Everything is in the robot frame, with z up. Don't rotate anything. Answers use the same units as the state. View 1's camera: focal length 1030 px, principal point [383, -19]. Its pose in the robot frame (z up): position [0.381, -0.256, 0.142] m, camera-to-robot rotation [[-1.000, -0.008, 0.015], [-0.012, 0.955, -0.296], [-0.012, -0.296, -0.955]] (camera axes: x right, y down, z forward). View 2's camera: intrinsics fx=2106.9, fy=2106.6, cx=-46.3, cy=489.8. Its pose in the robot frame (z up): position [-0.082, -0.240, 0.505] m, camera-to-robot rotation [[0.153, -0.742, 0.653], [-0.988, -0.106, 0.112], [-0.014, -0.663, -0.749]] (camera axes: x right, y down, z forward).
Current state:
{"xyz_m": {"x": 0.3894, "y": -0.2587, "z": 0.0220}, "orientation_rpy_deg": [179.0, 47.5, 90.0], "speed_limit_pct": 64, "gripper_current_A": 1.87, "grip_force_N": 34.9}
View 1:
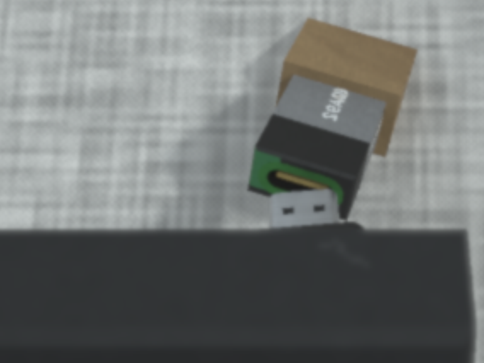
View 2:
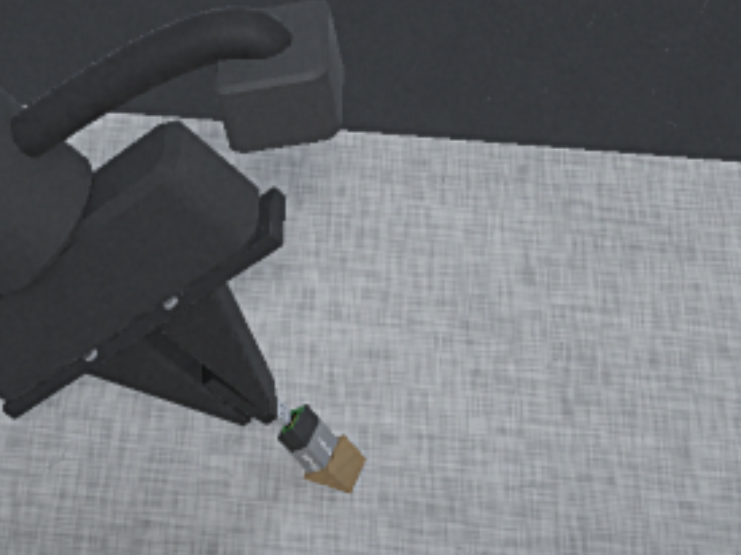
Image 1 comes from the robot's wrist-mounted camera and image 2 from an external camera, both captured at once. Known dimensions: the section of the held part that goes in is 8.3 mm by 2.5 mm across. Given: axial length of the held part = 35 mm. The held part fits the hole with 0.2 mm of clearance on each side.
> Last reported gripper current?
1.87 A
